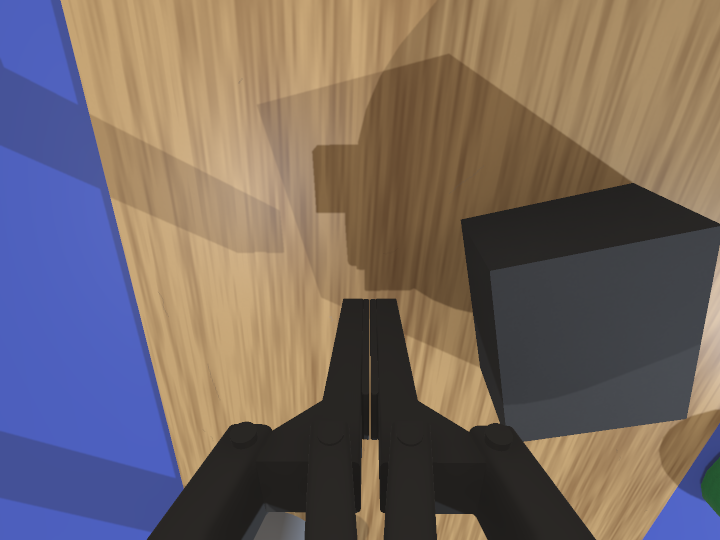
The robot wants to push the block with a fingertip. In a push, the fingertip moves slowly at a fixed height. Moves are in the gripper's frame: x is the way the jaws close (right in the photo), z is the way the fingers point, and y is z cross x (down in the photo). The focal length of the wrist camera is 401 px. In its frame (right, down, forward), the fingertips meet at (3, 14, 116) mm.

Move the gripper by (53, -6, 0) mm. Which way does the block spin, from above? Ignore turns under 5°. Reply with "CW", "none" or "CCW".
CW

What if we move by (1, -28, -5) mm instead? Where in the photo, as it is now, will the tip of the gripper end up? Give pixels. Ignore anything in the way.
(373, 239)
